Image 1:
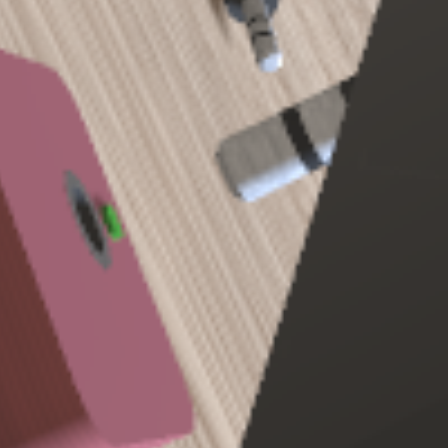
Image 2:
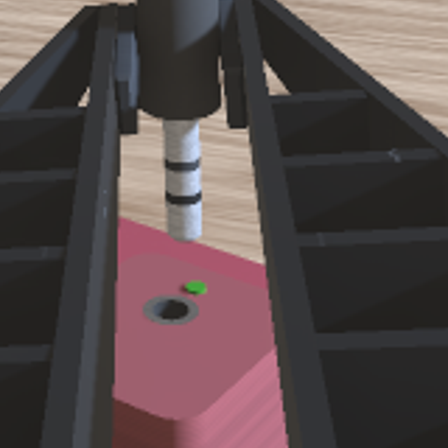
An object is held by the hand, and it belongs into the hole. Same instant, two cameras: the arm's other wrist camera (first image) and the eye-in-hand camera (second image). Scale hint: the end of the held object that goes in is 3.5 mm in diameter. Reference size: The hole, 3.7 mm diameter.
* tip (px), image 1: [225, 175]
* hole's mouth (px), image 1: [87, 219]
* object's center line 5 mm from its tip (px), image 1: [308, 135]
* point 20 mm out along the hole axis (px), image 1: [424, 65]
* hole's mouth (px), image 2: [170, 310]
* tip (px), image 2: [184, 236]
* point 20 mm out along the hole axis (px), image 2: [166, 126]
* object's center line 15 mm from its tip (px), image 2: [179, 95]
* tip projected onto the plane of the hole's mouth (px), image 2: [186, 304]
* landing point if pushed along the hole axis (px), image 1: [100, 233]
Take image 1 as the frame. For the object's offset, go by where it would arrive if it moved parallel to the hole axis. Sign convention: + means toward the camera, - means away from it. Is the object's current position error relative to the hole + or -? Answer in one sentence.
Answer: The error is -.
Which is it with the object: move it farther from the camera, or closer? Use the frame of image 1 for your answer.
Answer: Move it closer to the camera, 2 mm.
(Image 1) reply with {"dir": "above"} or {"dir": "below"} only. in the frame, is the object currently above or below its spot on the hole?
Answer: {"dir": "below"}
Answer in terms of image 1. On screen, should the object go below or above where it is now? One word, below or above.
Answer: above
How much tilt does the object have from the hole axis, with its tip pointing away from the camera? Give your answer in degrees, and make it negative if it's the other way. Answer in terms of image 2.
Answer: -2
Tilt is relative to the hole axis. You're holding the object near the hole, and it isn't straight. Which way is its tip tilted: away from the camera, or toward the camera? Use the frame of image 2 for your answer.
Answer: toward
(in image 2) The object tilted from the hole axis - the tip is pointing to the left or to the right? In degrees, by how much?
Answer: right, 1°
